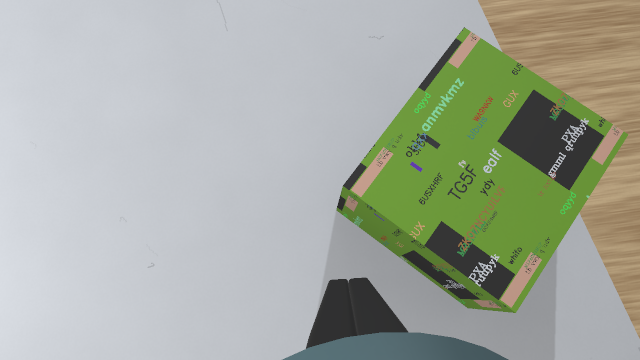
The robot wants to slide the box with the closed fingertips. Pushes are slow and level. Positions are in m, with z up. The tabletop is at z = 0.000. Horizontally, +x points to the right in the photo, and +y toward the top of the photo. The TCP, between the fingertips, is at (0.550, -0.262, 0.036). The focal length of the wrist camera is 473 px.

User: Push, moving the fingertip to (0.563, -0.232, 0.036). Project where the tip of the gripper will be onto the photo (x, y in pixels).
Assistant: (390, 185)

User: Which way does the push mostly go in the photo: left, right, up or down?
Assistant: up

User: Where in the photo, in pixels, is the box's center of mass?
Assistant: (466, 176)

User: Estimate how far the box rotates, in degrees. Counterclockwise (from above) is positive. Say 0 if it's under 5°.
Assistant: -14
